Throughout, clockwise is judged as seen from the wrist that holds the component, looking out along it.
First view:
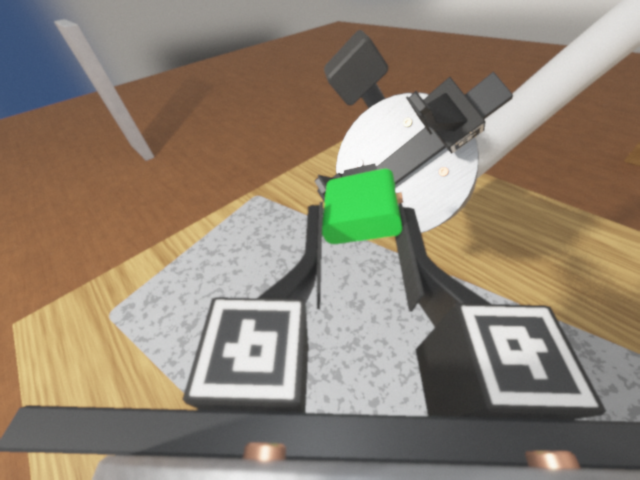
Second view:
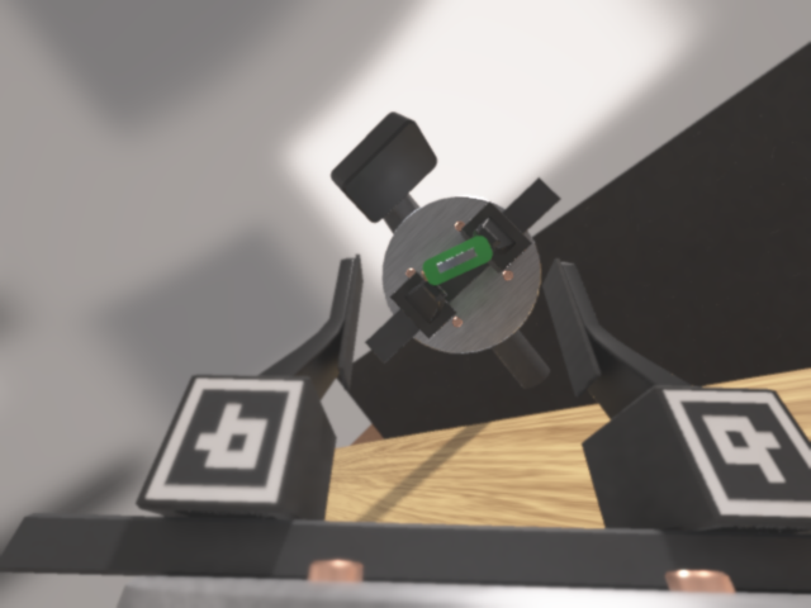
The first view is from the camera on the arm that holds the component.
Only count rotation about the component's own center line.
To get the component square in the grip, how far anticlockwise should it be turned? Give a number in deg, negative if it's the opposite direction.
-18.7
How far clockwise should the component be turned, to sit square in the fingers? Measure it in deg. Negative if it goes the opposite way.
18.7
